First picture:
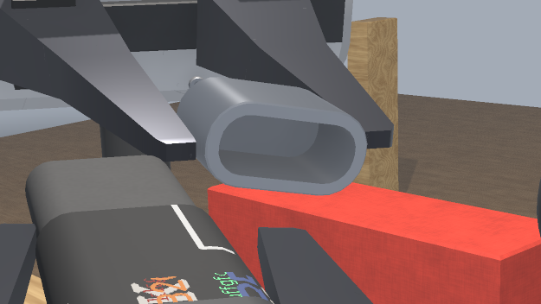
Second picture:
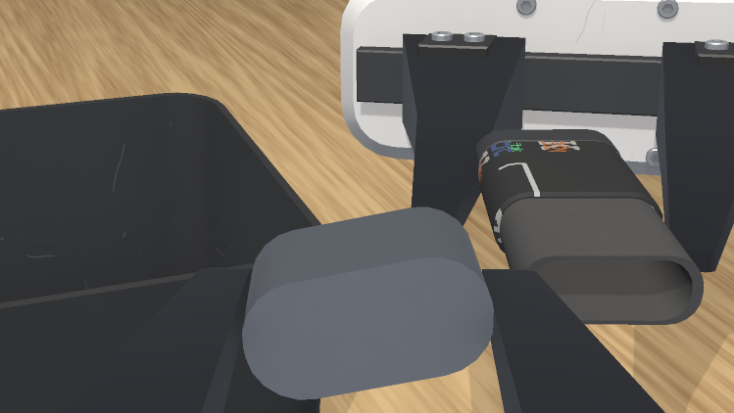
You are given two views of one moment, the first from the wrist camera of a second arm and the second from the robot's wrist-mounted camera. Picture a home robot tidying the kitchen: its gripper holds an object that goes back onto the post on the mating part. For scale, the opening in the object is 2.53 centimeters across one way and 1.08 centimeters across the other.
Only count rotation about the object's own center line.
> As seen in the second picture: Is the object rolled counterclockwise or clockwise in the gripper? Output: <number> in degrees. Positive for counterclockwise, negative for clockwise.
11
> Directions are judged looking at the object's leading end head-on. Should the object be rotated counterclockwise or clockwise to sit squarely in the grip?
Counterclockwise
